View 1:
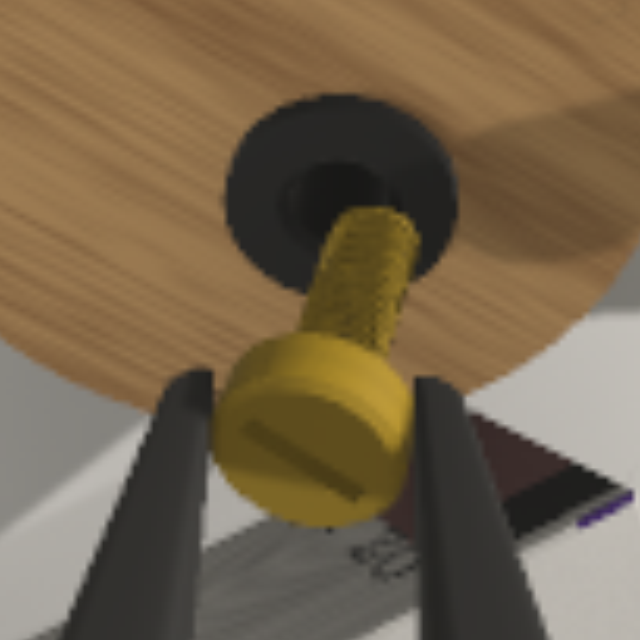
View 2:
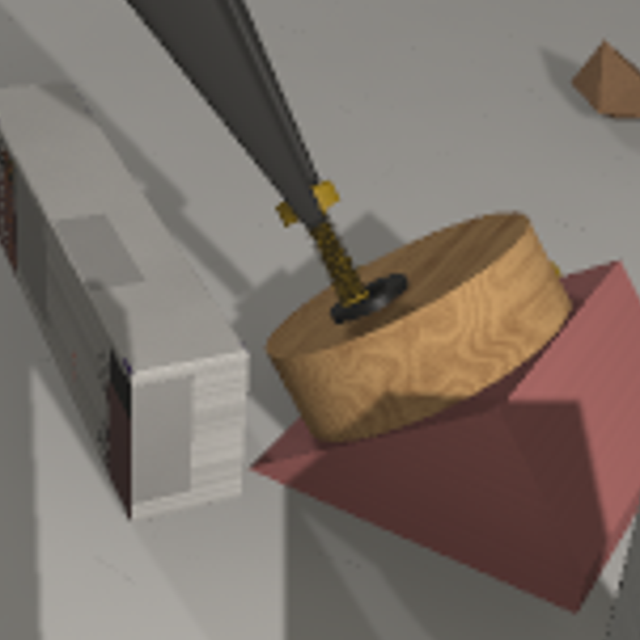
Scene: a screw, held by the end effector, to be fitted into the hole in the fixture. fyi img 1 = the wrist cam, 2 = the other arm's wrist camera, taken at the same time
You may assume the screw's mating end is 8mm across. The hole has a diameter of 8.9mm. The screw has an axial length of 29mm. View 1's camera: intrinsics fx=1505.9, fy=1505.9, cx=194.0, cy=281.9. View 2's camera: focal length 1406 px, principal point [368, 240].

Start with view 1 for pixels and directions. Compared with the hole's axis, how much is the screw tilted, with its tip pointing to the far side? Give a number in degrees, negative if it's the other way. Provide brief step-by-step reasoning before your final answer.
If it were straight, the screw would be seen about 36° from end-on
It's seen about 36° from end-on
Its tail end leans 36 - 36 = 0°
So: 0
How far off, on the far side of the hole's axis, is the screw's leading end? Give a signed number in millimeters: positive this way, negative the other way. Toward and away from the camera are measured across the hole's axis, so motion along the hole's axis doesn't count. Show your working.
View 1: tip at [375, 240], hole at [339, 209]
View 2: tip at [355, 299], hole at [366, 293]
Let g be the gap along the axis, d the offset away from view 1's camera, and s the offset to the right in view 1
s ≈ 3.5 mm
In view 1 it looks 2.3 mm out along the axis: 0.57 g + 0.82 d - 0.02 s = 2.3
In view 2 it looks 0.0 mm out along the axis: 0.98 g + 0.04 d - 0.21 s = 0.0
Solving: g = 0.7 mm, d = 2.4 mm
So: 2.4
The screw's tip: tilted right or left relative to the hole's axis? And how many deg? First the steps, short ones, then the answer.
Tip at [375, 240]
20 mm back along its center line: [329, 382]
If it were straight, that would be at [361, 388]
The difference has a component of 33.1 px left
At about 12.71 px/mm, that's 33.1 / 12.71 = 2.6 mm
Its tail end leans asin(2.6 / 20) = 7° that way, so its tip points right
So: right, 7°
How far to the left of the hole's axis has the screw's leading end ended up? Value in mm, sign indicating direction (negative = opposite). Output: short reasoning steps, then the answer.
Tip at [375, 240], hole at [339, 209]
Gap along the axis ≈ 0.6 mm
Pushed straight in, it lands at [375, 236]
Its miss has a component of 39.2 px right
Scale that way ≈ 11.26 px/mm
Offset = 39.2 / 11.26 = 3.5 mm
So: -3.5
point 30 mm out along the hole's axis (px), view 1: [309, 442]
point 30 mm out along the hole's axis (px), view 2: [310, 186]
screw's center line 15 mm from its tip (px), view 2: [328, 244]
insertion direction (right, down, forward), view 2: [0.45, 0.87, 0.18]
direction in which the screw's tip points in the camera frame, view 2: [0.44, 0.90, 0.06]
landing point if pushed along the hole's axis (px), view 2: [356, 301]
